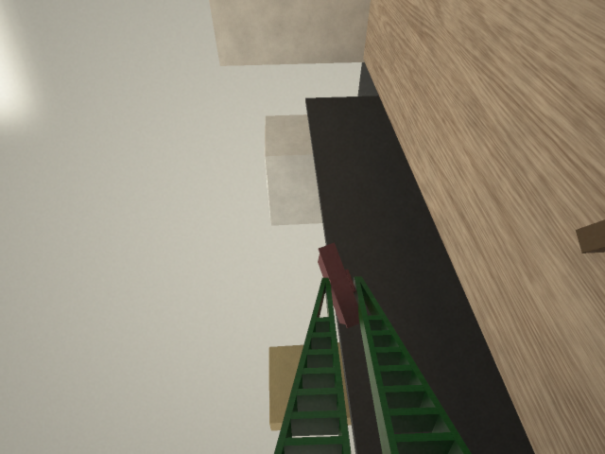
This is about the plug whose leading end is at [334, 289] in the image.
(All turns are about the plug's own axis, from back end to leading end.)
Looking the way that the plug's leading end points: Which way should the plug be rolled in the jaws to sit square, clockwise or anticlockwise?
Clockwise
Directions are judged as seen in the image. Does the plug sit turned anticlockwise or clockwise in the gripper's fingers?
Anticlockwise
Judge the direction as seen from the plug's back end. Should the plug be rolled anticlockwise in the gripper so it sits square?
No
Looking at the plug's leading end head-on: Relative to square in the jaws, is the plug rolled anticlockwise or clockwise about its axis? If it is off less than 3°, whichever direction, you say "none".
Clockwise
